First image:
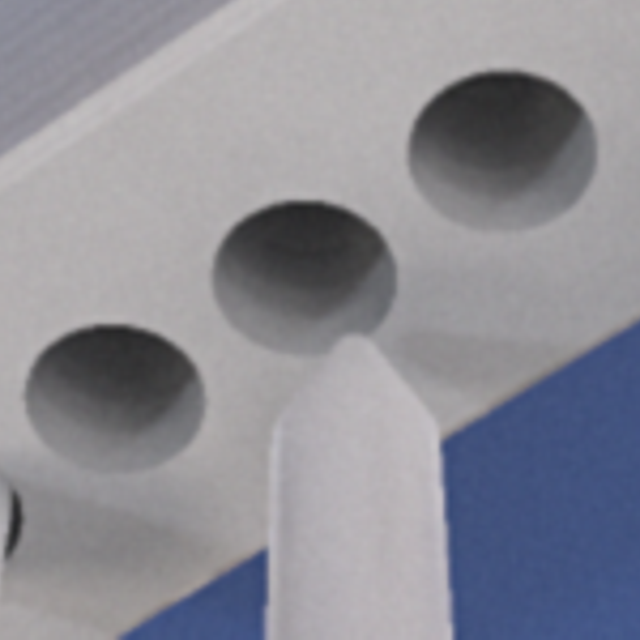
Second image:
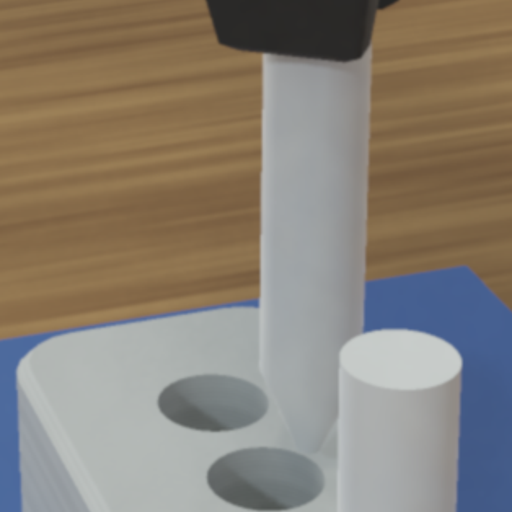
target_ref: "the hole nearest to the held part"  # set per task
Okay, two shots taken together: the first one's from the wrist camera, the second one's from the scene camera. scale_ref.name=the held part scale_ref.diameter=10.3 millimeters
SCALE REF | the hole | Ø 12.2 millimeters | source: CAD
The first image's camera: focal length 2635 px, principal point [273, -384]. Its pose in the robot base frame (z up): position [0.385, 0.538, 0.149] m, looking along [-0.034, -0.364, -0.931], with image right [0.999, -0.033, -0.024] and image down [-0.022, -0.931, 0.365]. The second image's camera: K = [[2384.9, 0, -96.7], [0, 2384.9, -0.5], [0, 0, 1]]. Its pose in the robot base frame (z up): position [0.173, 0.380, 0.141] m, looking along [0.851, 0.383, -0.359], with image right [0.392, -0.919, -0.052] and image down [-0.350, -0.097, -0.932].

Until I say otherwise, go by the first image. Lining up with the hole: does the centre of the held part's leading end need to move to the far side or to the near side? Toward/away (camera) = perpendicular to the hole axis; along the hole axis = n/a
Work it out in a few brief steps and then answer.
The first image: tip at [354, 350], hole at [304, 279]
The second image: tip at [308, 447], hole at [265, 478]
Let g be the gap along the axis, d the offset away from the first image's camera, and s the offset to the right in the first image
s ≈ 3.3 mm
In the first image it looks 4.4 mm out along the axis: 0.58 g + 0.81 d - 0.01 s = 4.4
In the second image it looks 3.3 mm out along the axis: 0.84 g - 0.15 d + 0.51 s = 3.3
Solving: g = 2.6 mm, d = 3.6 mm
Answer: Near side
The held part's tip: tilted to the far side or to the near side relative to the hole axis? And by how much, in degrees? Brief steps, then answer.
If it were straight, the held part would be seen about 37° from end-on
It's seen about 37° from end-on
Its back end leans 37 - 37 = 0°
Answer: 0 degrees
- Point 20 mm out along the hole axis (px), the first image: [300, 485]
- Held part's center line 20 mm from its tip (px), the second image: [312, 274]
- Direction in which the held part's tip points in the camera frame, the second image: [0.04, 0.93, 0.36]
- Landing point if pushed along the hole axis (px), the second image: [308, 468]
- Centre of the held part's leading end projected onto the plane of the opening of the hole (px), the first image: [354, 325]
